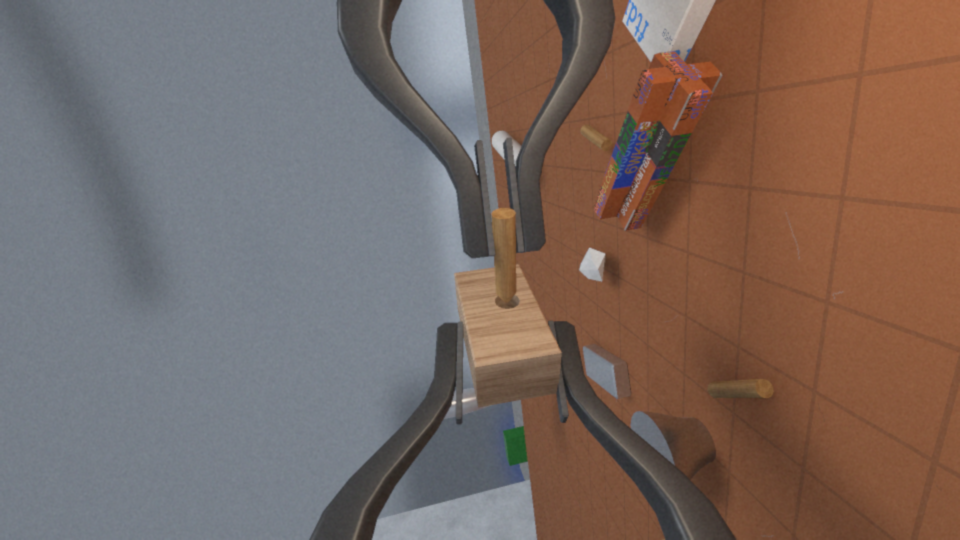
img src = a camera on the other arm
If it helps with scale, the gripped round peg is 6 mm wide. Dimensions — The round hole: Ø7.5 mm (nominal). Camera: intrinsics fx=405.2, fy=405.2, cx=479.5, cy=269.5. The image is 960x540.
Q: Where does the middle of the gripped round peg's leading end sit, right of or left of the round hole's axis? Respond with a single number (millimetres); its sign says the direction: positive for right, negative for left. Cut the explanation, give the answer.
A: -0.3
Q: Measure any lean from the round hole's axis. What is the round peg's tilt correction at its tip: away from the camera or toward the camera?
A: The tip needs 2° toward the camera.
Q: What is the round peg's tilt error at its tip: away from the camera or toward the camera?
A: The tip is off by 2° away from the camera.
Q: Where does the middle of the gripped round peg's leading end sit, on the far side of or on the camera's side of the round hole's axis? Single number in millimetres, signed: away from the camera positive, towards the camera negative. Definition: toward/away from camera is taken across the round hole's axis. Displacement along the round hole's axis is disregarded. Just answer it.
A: -2.2
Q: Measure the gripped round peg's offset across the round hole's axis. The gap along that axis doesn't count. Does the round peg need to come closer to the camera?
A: No.
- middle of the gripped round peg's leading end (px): [506, 300]
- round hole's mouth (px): [507, 300]
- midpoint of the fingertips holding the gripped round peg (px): [505, 254]
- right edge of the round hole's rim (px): [519, 300]
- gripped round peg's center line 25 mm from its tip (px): [503, 225]
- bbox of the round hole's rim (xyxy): [494, 293, 519, 308]
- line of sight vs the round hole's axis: 52 deg
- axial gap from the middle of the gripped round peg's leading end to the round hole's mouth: 1.8 mm
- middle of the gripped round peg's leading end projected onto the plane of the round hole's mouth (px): [506, 305]
